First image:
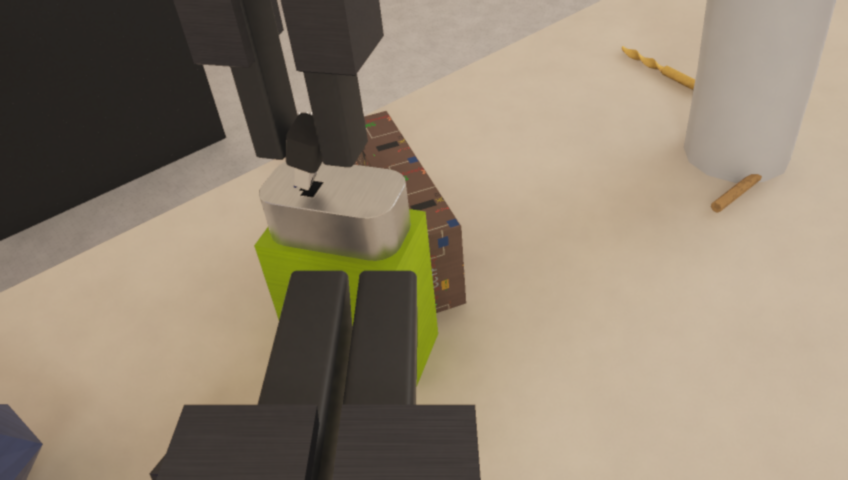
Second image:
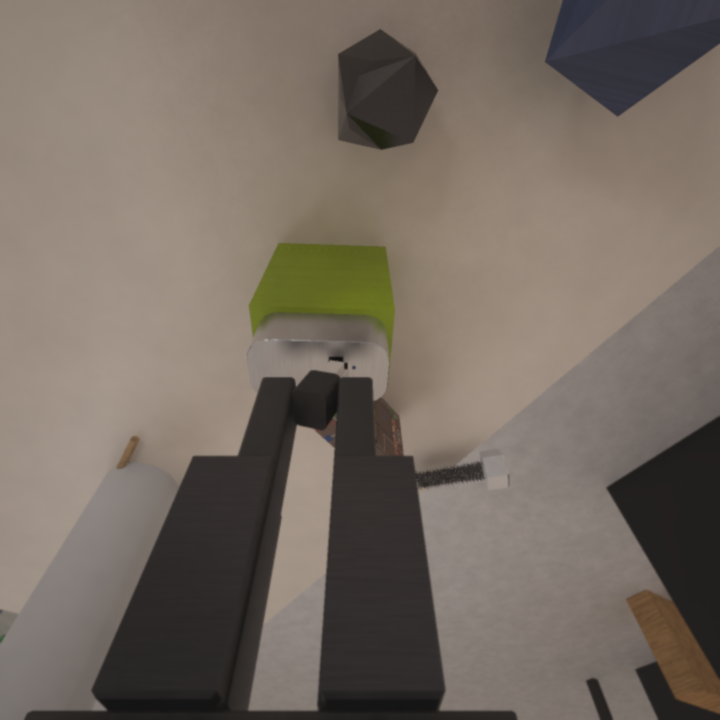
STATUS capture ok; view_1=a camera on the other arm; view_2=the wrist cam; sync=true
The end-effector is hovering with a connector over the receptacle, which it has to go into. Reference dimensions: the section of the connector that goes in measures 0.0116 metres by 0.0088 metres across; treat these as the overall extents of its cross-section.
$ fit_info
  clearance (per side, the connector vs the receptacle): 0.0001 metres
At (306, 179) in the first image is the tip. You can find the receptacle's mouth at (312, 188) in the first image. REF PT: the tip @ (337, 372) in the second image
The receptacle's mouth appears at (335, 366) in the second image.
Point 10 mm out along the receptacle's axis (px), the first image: (307, 171)
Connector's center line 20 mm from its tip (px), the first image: (307, 149)
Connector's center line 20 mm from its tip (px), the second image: (320, 394)
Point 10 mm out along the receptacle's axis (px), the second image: (334, 379)
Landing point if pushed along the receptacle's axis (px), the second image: (338, 364)
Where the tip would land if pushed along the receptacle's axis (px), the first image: (308, 190)
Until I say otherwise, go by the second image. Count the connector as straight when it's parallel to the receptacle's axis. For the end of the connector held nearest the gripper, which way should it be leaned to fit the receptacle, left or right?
right
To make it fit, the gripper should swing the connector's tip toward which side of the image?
Left
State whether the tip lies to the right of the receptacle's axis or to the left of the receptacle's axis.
Right
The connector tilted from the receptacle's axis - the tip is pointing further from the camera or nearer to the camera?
Further
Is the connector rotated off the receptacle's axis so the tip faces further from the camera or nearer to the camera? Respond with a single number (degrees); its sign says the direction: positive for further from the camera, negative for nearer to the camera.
+6
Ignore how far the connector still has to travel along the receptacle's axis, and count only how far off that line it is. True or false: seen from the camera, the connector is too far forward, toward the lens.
True
